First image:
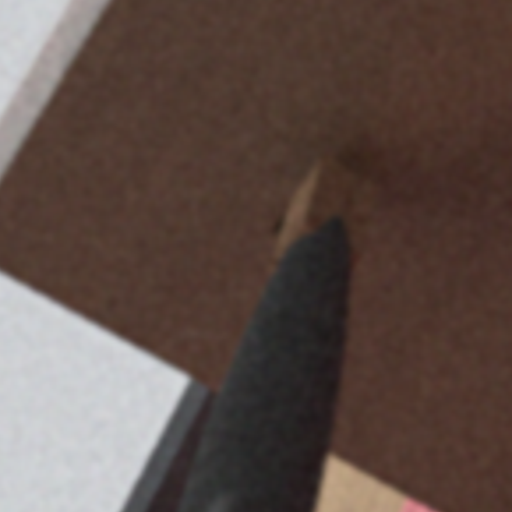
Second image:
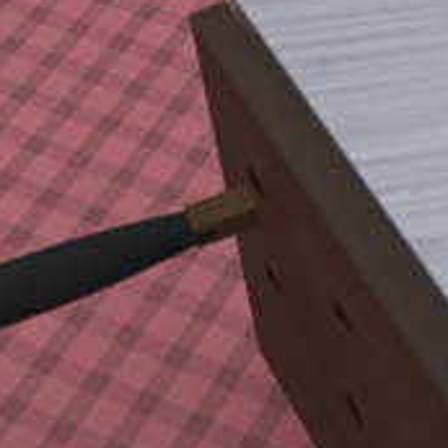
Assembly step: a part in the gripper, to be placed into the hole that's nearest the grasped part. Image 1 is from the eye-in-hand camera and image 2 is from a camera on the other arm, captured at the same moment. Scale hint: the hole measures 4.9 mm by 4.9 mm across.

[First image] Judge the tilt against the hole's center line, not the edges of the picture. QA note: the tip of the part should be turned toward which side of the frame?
Left
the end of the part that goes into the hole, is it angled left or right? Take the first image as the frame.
right
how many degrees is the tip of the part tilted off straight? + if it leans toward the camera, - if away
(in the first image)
+5°
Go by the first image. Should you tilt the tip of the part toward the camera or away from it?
away
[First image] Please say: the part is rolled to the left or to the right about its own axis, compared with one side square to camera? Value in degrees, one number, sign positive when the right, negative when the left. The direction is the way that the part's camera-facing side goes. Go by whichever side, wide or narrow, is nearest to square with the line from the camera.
17
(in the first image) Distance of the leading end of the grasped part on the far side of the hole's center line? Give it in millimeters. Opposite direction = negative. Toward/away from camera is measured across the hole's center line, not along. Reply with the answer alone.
-3
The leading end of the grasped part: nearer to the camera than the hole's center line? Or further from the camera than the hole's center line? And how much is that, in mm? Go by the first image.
Nearer, 3 mm
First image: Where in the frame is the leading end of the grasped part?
(335, 192)
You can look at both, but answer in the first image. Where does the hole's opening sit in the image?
(324, 222)
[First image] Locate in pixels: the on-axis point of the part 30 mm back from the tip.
(256, 480)
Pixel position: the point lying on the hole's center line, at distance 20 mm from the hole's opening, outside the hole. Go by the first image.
(289, 378)
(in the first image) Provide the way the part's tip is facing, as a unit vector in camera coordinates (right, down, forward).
[0.09, -0.42, 0.90]
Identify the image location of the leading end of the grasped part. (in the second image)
(253, 204)
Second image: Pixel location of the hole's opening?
(256, 186)
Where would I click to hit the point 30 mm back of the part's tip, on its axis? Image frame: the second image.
(29, 285)
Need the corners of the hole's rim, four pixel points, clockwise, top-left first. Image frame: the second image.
(246, 163), (262, 187), (266, 209), (250, 185)
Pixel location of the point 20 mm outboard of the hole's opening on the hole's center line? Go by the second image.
(116, 248)
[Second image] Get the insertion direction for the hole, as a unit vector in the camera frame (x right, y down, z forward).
[0.86, -0.40, 0.33]
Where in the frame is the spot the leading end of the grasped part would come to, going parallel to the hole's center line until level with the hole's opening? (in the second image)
(266, 199)
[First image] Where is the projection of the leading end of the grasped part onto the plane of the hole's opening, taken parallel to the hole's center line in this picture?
(338, 179)
